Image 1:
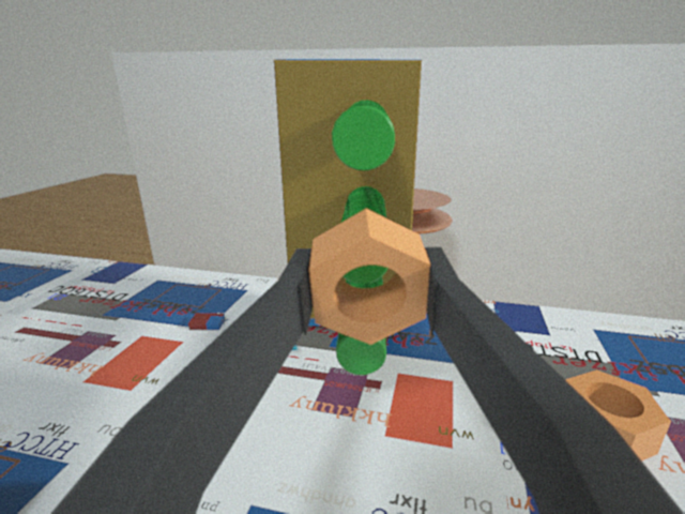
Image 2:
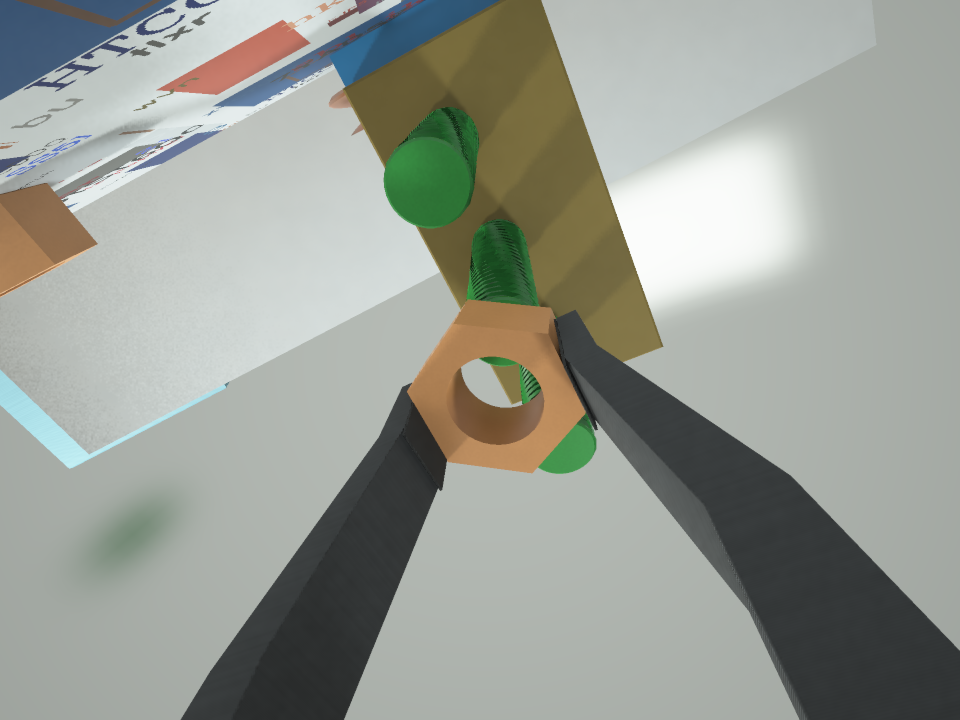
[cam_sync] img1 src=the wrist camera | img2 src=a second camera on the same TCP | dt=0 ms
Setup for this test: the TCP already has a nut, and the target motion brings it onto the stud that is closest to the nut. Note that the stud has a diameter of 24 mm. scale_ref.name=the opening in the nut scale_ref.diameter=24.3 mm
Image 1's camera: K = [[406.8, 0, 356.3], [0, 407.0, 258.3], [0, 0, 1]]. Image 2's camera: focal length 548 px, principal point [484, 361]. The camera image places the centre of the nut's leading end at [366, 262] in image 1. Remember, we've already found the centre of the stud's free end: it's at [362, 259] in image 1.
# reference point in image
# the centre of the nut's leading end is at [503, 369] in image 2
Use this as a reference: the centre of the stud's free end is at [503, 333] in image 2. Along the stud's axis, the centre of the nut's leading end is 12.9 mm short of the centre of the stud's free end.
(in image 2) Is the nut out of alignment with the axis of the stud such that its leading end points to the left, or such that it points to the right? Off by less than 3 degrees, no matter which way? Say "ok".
right
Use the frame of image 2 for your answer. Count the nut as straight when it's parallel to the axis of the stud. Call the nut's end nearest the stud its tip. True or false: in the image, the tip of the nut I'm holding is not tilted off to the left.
True
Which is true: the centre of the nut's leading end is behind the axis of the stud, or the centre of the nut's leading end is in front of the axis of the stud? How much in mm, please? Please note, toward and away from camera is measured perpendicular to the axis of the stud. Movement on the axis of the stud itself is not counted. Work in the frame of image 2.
4.6 mm behind
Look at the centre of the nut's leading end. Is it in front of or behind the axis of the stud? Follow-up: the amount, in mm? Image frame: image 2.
4.6 mm behind
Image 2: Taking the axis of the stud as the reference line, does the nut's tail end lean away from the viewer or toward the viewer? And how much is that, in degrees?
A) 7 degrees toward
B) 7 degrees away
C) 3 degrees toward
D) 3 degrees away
A
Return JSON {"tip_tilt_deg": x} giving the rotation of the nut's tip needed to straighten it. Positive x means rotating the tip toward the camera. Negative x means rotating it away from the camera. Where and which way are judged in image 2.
{"tip_tilt_deg": 7}
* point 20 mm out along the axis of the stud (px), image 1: [360, 280]
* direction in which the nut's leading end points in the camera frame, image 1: [-0.04, -0.52, 0.85]
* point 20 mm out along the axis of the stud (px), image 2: [504, 367]
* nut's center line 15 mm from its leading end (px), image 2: [497, 392]
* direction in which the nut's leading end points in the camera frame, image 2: [0.14, -0.39, 0.91]
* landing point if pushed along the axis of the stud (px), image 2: [502, 347]
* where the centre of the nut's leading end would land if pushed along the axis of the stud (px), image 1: [367, 250]
